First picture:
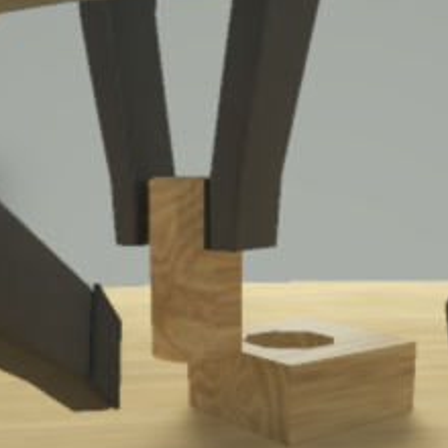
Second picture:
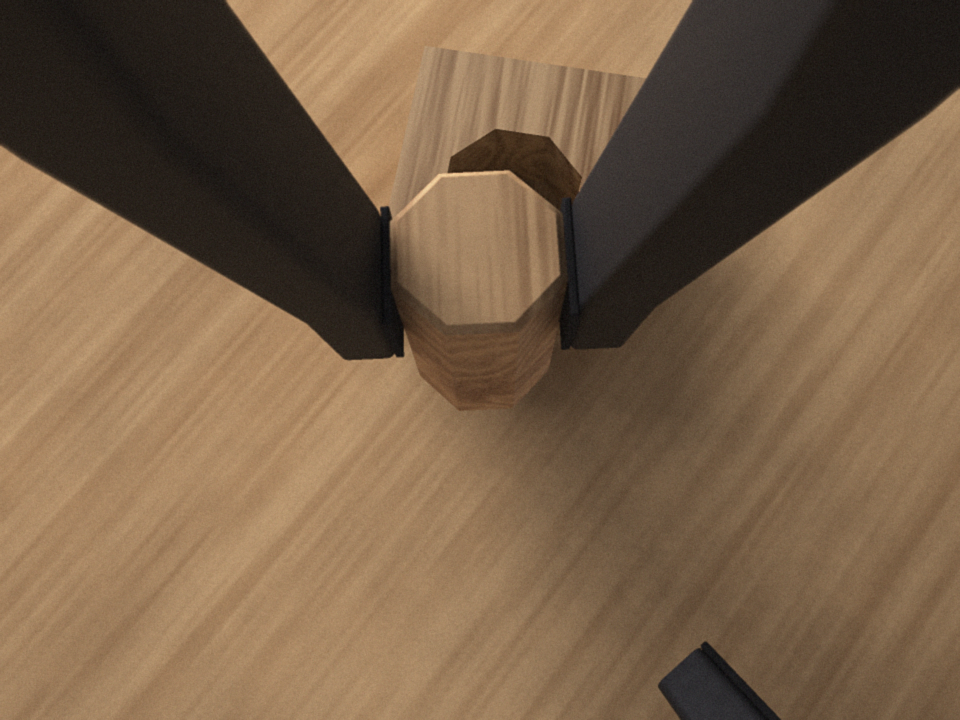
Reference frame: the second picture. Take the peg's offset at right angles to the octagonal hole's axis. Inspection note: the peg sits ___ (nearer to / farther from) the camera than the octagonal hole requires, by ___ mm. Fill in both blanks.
Nearer to, 36 mm
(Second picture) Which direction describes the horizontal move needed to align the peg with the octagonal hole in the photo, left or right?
Right
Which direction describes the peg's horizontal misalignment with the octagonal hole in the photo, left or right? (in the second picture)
Left
